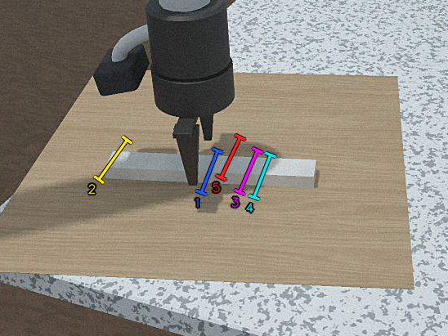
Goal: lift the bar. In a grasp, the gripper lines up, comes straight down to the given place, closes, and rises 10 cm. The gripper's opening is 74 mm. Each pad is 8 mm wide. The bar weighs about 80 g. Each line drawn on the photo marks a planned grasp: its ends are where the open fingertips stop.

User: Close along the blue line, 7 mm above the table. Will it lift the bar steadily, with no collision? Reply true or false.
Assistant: true
